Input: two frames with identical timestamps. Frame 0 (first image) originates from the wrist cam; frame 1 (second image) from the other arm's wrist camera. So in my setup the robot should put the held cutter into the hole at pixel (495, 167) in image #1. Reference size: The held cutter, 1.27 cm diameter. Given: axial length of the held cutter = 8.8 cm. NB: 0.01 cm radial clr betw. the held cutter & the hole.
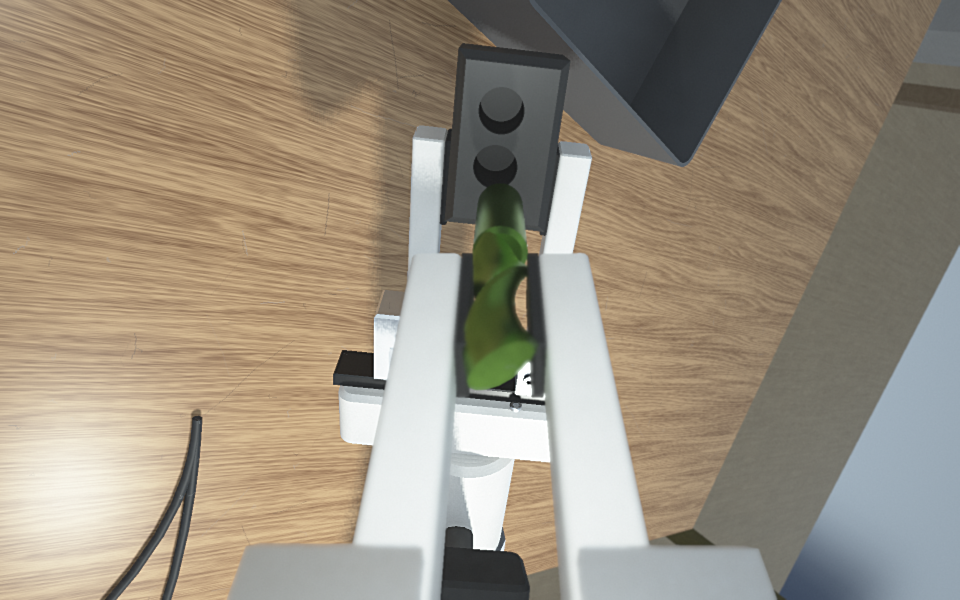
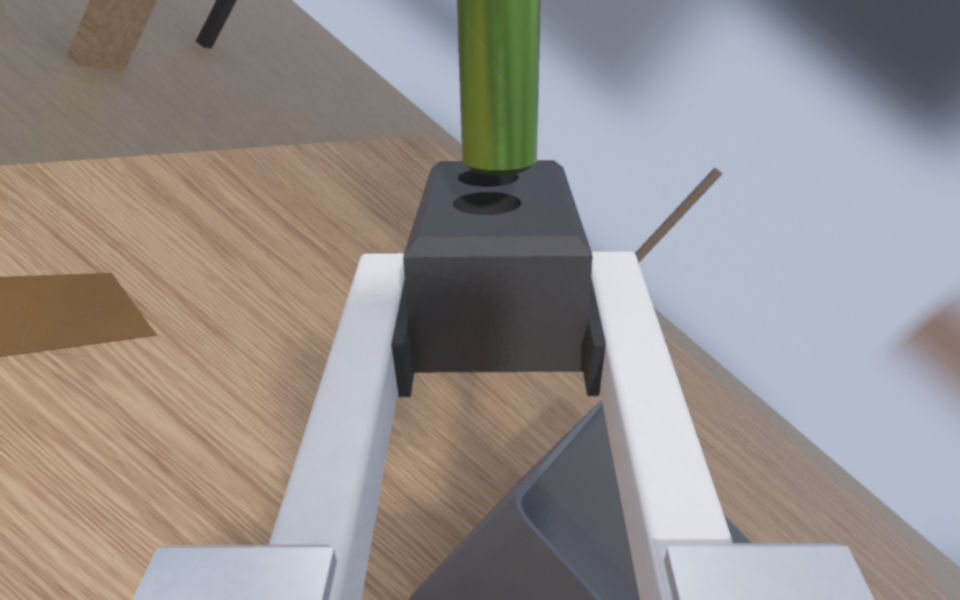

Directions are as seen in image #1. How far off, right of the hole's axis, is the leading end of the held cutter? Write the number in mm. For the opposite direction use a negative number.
+1
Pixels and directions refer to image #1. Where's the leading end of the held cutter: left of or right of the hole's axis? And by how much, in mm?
1 mm right
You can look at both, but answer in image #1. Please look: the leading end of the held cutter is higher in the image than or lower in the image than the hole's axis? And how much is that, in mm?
8 mm lower
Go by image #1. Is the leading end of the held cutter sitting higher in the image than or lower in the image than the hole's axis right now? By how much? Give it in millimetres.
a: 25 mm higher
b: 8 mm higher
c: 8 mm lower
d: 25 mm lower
c
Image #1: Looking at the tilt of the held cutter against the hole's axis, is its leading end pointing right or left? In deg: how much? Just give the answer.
0°
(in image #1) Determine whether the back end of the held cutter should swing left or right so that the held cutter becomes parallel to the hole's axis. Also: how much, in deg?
0°
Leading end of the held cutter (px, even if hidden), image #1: [500, 204]
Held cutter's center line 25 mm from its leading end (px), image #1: [500, 233]
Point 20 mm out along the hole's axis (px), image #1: [494, 185]
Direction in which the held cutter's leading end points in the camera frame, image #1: [0.01, -0.43, 0.90]
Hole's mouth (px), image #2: [487, 202]
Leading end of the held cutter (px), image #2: [499, 166]
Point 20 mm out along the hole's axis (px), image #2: [485, 92]
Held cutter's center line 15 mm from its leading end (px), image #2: [499, 73]
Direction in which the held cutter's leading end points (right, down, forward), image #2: [0.01, 0.88, 0.47]
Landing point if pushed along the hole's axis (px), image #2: [499, 218]
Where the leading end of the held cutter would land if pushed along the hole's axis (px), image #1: [500, 195]
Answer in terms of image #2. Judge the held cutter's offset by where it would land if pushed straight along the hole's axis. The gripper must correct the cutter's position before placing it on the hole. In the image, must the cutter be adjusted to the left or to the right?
To the left
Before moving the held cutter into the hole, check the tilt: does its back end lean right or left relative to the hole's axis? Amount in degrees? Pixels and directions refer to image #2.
0°
